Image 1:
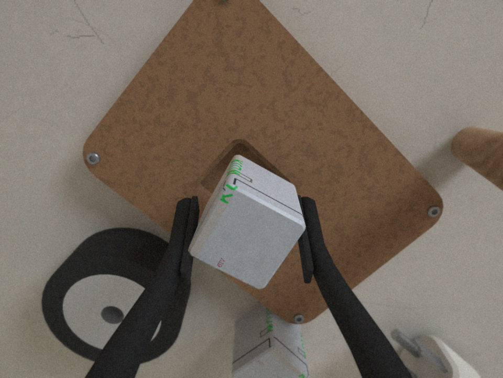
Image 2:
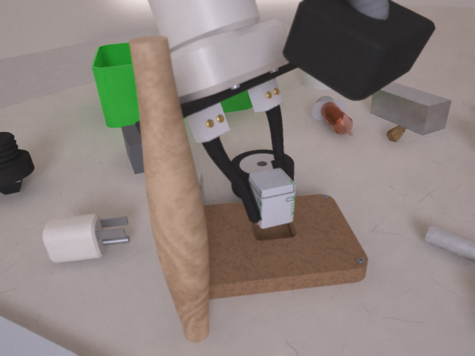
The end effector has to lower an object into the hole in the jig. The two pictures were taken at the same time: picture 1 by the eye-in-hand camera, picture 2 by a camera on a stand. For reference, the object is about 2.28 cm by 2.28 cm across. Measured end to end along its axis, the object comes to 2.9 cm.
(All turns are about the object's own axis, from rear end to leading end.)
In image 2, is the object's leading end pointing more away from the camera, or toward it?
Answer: away
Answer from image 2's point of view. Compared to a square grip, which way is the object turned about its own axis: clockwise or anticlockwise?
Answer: clockwise
